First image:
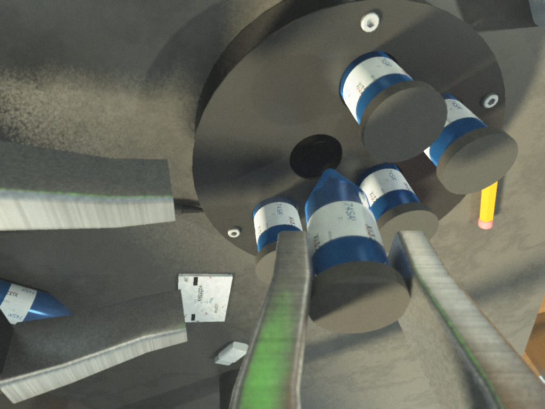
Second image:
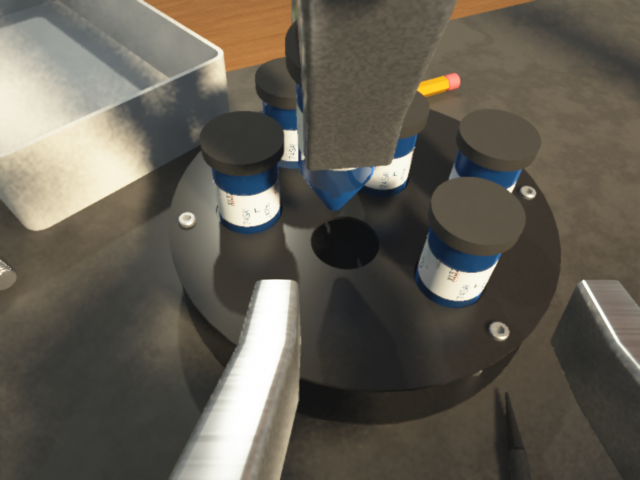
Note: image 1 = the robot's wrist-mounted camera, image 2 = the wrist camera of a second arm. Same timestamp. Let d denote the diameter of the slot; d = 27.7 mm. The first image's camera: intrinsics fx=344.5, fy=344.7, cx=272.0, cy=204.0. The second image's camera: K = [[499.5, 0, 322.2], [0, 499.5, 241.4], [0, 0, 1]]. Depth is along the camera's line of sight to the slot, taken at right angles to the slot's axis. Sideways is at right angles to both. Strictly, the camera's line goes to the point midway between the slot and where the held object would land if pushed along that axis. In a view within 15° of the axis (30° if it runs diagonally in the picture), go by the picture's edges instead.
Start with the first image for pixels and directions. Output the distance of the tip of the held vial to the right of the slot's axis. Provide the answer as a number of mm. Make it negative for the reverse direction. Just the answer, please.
3
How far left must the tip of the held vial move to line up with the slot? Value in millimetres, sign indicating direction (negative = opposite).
3
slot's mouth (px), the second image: (345, 241)
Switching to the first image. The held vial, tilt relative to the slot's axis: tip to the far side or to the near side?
far side
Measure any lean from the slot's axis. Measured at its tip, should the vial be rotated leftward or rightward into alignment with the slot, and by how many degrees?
Leftward, 6°
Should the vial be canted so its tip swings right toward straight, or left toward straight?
Left
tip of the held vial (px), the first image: (329, 174)
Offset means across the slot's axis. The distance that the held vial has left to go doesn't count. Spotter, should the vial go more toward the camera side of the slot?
No
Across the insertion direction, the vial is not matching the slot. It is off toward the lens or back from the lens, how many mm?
Toward the lens, 5 mm.
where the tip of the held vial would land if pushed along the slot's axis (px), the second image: (330, 241)
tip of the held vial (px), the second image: (333, 203)
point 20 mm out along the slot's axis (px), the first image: (325, 182)
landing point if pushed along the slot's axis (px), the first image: (318, 148)
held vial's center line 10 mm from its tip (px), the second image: (334, 186)
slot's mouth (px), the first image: (316, 157)
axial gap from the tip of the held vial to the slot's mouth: 21 mm
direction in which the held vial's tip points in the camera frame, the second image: [-0.02, 0.53, 0.85]
